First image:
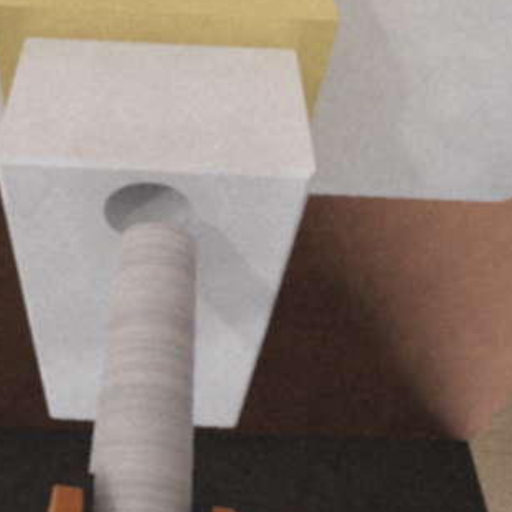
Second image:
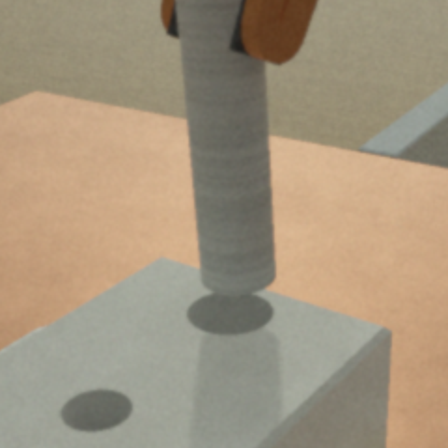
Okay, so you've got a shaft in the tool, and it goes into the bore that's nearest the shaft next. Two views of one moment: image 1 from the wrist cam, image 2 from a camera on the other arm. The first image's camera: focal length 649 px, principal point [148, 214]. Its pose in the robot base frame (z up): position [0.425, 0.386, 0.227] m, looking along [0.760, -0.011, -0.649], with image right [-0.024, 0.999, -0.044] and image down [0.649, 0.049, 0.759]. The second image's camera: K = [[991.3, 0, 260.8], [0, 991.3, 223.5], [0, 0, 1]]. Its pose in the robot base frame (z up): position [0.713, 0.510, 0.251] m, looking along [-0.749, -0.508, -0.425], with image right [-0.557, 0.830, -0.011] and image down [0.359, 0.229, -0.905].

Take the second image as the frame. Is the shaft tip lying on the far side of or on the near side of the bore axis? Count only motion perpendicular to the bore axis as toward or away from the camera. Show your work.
The second image: leading end at [238, 276], bore at [230, 312]
The first image: leading end at [157, 247], bore at [148, 213]
Let g be the gap along the axis, d the offset away from the second image's camera, and s the offset to the right in the second image
s ≈ 2.3 mm
In the second image it looks 8.6 mm out along the axis: 0.86 g + 0.5 d = 8.6
In the first image it looks 7.5 mm out along the axis: 0.76 g - 0.52 d - 0.39 s = 7.5
Solving: g = 10.5 mm, d = -0.8 mm
So: Near side

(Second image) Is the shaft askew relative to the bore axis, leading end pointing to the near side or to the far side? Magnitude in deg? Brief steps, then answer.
Leading end at [238, 276]
50 mm back along its center line: [224, 77]
If it were straight, that would be at [233, 75]
The difference has a component of 1.2 px to the near side
At about 1.32 px/mm, that's 1.2 / 1.32 = 0.9 mm
Its back end leans asin(0.9 / 50) = 1° that way, so its leading end points to the far side
So: 1° to the far side

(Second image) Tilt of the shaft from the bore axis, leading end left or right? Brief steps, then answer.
Leading end at [238, 276]
50 mm back along its center line: [224, 77]
If it were straight, that would be at [233, 75]
The difference has a component of 9.3 px left
At about 4.56 px/mm, that's 9.3 / 4.56 = 2.0 mm
Its back end leans asin(2.0 / 50) = 2° that way, so its leading end points right
So: Right

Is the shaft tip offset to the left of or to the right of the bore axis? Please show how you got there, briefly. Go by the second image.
Leading end at [238, 276], bore at [230, 312]
Gap along the axis ≈ 10.5 mm
Pushed straight in, it lands at [239, 313]
Its miss has a component of 9.3 px right
Scale that way ≈ 4.07 px/mm
Offset = 9.3 / 4.07 = 2.3 mm
So: Right
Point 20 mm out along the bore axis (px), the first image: [144, 283]
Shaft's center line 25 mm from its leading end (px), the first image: [149, 347]
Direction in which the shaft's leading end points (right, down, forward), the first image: [0.07, -0.78, 0.62]
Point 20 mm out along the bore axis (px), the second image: [228, 239]
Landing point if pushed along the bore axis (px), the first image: [158, 212]

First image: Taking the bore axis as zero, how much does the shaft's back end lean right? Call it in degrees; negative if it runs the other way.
-1

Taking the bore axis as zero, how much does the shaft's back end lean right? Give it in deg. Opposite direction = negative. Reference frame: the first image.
-1
